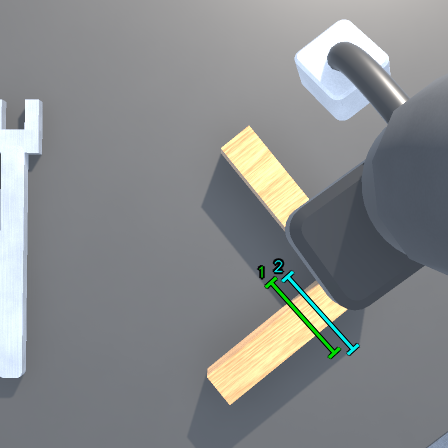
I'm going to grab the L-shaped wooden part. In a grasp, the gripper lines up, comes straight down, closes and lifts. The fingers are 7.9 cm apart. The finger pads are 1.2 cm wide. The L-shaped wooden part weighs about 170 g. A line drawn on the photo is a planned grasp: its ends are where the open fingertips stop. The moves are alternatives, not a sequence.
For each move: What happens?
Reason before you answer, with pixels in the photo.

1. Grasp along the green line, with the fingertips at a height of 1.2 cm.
Open fingertips: [271, 282] and [334, 352]
Way in: clear.
The fingers overlap it by 2.1 cm from their tips.
Width at the pads: 2.9 cm
Once gripped, the pads press on it head-on.
Weight: about 170 g
Center of mass: [288, 269], 4.1 cm horizontally from the middle of where it's gripped
The pads can hold that.
Answer: It's held firmly, and lifts cleanly.

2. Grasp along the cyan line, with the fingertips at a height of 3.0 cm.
Open fingertips: [287, 276] and [353, 349]
Way in: clear.
The fingers overlap it by 0.3 cm from their tips.
Width at the pads: 2.9 cm
Once gripped, the pads press on it head-on.
Weight: about 170 g
Center of mass: [288, 269], 3.9 cm horizontally from the middle of where it's gripped
The pads can hold that.
Answer: It's held firmly, and lifts cleanly.
